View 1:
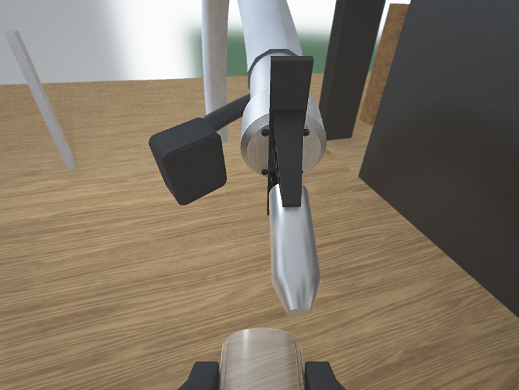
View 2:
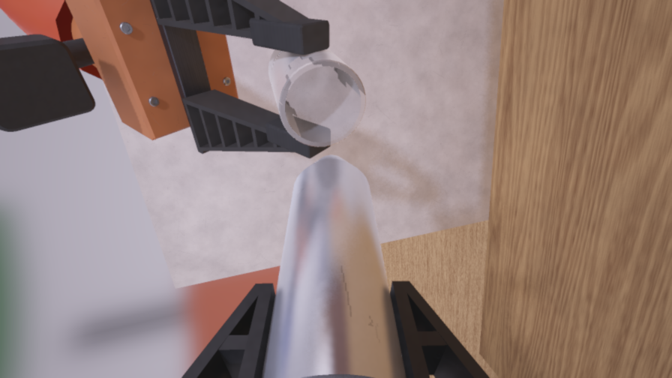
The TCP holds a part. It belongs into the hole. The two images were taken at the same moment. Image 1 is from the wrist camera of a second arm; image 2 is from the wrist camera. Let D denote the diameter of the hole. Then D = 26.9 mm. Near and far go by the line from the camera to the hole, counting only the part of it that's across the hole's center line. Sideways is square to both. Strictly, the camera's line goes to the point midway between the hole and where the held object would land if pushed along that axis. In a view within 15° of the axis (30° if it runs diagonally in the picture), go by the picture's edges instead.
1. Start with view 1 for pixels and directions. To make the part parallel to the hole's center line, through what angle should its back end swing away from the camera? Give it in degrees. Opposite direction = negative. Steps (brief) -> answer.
Tip at [299, 312]
50 mm back along its center line: [290, 219]
If it were straight, that would be at [289, 233]
The difference has a component of 15.7 px closer to the camera
At about 1.33 px/mm, that's 15.7 / 1.33 = 11.8 mm
Its back end leans asin(11.8 / 50) = 14° that way, so its tip points farther from the camera
=> 14
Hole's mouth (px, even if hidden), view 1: [261, 347]
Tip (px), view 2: [331, 168]
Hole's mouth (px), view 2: [324, 107]
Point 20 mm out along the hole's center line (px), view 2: [339, 131]
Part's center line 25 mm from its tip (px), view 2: [331, 218]
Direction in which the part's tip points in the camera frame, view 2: [-0.02, -0.59, 0.81]
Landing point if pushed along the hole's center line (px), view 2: [322, 149]
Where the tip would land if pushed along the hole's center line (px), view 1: [303, 346]
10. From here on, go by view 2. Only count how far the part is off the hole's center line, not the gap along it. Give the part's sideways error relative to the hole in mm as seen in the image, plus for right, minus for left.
-7.7 mm
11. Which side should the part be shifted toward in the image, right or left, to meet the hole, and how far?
Right, 7.7 mm
